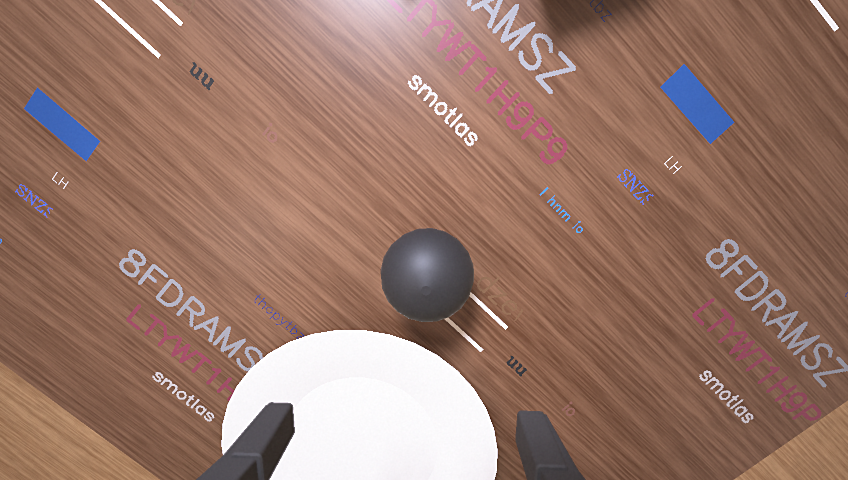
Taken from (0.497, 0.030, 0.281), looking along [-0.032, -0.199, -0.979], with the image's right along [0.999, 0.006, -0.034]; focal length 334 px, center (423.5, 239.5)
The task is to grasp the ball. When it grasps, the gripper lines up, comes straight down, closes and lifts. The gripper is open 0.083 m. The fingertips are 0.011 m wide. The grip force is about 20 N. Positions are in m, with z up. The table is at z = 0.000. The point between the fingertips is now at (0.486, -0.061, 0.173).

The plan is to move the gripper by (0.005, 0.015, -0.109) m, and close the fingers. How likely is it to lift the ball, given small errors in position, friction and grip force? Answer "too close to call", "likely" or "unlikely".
unlikely
